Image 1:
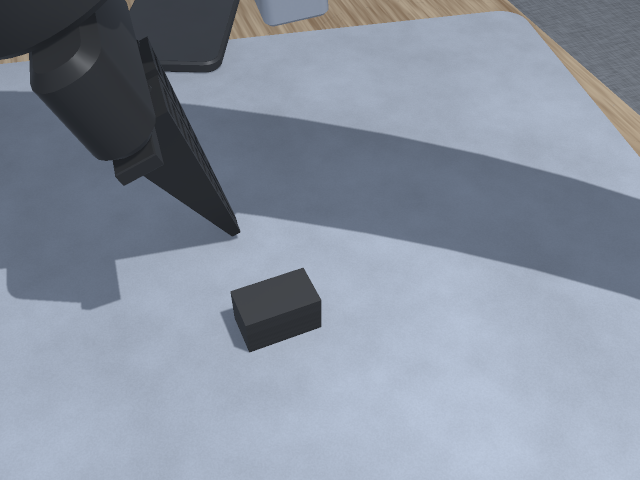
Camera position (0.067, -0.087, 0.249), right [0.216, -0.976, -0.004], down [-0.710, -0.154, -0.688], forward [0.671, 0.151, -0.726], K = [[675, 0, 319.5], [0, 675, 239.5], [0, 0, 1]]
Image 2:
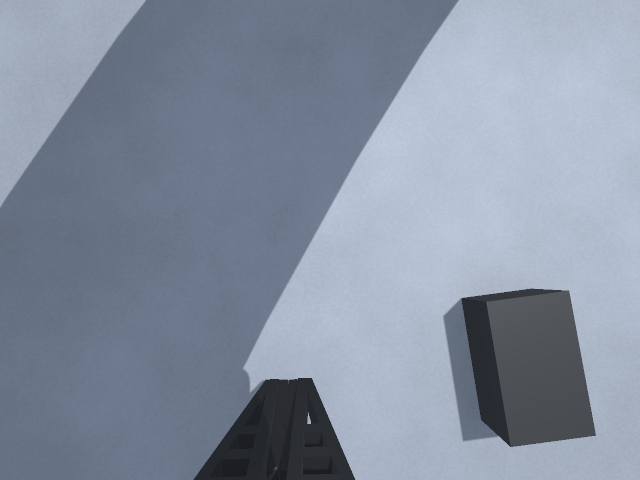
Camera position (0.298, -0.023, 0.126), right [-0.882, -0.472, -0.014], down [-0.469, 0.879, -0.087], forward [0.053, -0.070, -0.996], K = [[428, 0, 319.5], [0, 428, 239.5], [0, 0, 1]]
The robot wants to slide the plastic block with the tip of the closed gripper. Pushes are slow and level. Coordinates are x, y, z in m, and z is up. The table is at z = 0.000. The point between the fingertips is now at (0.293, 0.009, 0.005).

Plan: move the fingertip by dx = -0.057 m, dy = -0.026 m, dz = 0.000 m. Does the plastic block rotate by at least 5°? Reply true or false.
true

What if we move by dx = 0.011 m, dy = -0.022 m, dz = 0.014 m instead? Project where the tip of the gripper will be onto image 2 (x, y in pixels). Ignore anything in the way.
(286, 299)

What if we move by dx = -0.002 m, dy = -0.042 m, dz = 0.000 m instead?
(367, 254)
